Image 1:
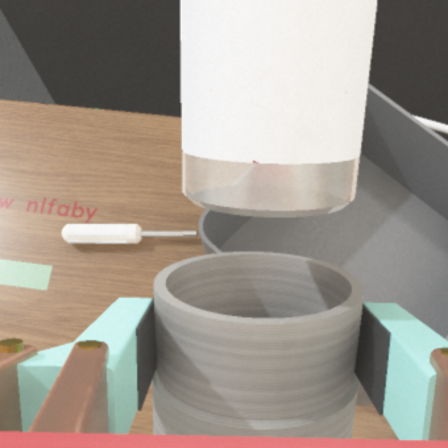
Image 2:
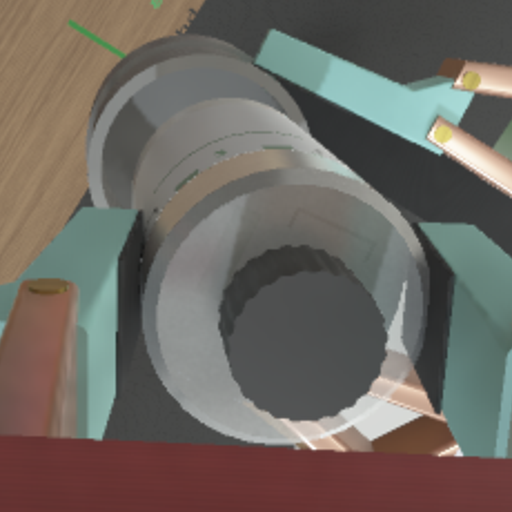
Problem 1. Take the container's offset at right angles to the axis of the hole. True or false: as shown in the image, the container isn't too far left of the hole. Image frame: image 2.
True
